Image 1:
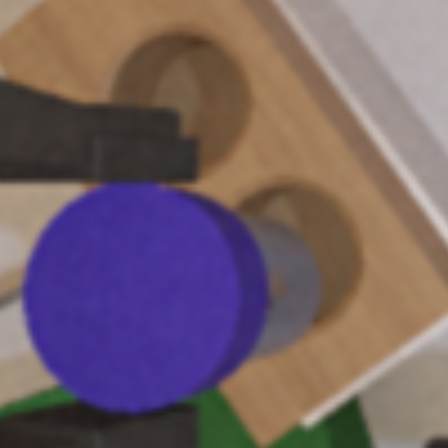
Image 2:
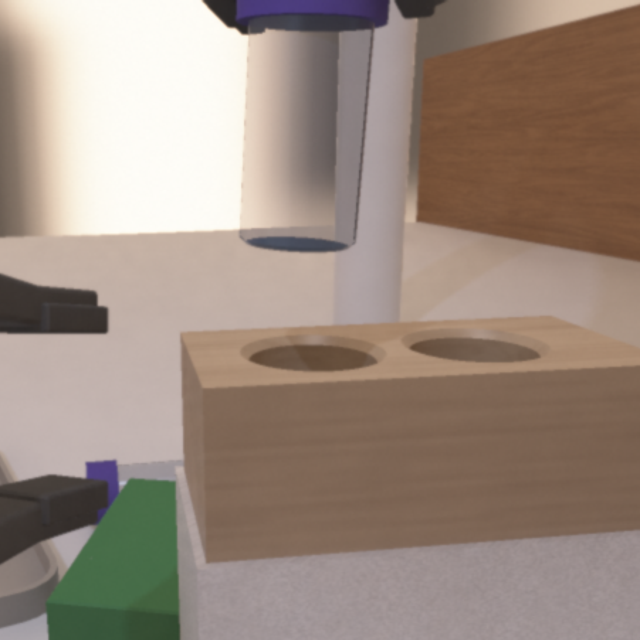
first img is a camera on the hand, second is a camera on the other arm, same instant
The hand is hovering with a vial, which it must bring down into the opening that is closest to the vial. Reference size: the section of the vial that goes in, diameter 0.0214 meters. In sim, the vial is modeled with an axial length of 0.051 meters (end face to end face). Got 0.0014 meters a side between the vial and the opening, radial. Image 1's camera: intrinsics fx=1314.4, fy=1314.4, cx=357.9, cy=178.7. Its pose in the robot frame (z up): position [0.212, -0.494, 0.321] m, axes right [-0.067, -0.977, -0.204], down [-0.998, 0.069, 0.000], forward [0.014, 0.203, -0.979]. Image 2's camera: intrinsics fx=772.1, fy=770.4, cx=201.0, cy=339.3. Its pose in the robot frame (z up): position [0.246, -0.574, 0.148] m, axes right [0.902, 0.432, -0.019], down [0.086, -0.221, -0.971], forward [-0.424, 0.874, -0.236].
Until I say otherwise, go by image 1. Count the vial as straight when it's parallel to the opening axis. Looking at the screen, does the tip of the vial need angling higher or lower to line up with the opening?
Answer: Higher
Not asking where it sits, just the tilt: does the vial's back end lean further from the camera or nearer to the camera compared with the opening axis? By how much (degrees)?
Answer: nearer, 1°
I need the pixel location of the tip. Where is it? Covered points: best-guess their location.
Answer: (253, 287)
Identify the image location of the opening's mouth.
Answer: (282, 258)
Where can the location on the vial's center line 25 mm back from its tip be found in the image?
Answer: (200, 290)
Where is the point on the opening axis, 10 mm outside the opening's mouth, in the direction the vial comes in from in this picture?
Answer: (265, 262)
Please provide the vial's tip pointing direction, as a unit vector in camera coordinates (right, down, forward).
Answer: [0.20, 0.06, 0.98]
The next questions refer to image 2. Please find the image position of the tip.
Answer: (296, 244)
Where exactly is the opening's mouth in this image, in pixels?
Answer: (312, 351)
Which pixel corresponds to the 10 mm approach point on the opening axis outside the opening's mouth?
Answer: (313, 300)
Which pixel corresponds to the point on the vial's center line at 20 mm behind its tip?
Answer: (304, 132)
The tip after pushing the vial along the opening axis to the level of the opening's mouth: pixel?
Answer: (295, 351)
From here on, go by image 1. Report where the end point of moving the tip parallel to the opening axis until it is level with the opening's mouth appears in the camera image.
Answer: (288, 277)
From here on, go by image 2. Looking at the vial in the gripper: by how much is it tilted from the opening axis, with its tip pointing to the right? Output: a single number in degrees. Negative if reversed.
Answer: -3
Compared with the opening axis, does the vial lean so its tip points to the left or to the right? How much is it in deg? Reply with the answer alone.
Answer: left, 3°
